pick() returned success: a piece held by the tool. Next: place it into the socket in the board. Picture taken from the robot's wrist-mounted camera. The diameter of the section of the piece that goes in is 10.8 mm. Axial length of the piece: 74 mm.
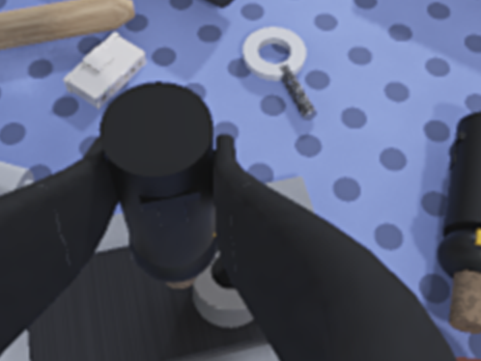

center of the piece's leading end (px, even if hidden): (179, 271)
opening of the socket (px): (230, 270)
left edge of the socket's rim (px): (210, 272)
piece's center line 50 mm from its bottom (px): (166, 187)
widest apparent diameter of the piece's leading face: 36 px
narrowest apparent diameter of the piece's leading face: 34 px
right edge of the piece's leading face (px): (197, 269)
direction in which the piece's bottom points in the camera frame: [-0.01, 0.52, 0.85]
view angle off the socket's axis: 21°
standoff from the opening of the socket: 0.1 mm
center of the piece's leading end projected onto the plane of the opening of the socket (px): (179, 271)
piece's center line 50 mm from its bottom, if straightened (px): (166, 187)
